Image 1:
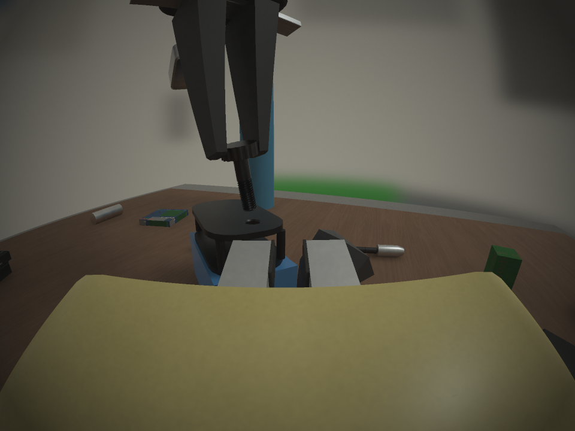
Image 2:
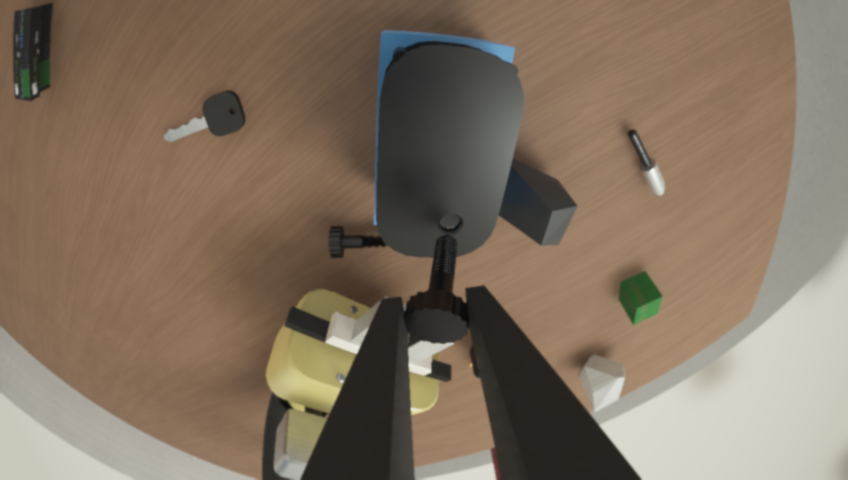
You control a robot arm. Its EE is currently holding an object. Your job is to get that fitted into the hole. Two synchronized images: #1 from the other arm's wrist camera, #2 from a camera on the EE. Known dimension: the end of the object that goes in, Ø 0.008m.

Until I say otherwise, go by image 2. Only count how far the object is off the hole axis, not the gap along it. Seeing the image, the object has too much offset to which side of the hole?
The left
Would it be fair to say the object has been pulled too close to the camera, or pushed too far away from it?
pushed
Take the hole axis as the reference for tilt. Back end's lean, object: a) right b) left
b
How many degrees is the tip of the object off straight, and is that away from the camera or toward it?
2°, toward the camera
